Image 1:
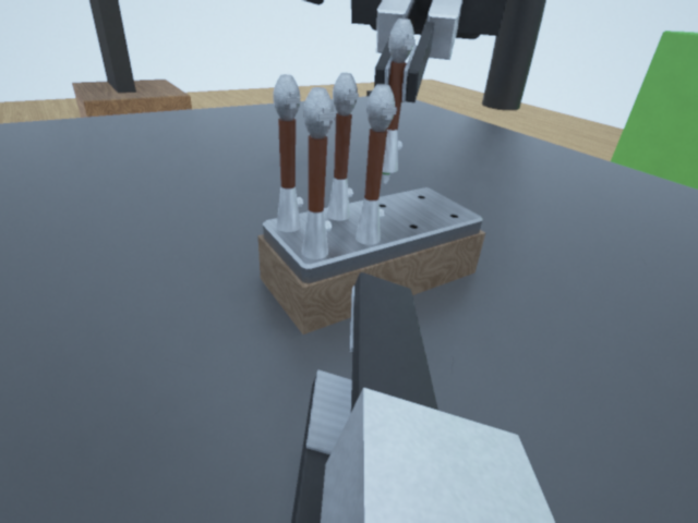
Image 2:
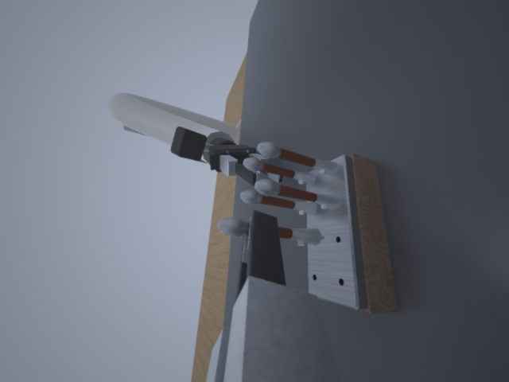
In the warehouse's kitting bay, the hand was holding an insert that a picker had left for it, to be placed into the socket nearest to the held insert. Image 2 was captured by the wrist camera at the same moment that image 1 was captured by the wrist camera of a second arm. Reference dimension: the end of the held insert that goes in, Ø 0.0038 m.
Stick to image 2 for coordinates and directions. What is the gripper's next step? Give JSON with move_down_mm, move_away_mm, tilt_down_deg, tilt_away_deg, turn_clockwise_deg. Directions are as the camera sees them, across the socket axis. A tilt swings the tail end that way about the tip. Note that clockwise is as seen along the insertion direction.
{"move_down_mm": 0.0, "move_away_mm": -0.1, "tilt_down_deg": 0, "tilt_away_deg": 0, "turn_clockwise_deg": 0}

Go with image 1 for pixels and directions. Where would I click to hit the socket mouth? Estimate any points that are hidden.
[382, 205]

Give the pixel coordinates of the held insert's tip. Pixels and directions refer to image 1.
[385, 182]

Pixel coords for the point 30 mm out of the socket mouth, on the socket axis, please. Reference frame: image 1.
[388, 150]

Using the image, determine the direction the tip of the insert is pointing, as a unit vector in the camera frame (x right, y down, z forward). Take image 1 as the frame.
[-0.06, 0.84, 0.53]

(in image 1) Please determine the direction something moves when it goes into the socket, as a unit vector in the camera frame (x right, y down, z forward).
[-0.06, 0.84, 0.53]

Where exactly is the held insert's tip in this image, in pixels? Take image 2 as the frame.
[323, 237]

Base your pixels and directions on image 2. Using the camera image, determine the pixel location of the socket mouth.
[338, 239]

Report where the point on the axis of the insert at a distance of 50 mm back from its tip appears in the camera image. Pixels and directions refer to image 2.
[257, 229]

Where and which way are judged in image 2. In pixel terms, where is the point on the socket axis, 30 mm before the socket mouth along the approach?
[303, 235]

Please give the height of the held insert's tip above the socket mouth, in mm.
13 mm

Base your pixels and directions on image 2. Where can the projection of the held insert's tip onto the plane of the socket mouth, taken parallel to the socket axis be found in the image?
[338, 239]

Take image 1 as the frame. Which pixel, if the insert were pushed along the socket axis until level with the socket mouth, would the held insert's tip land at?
[382, 205]
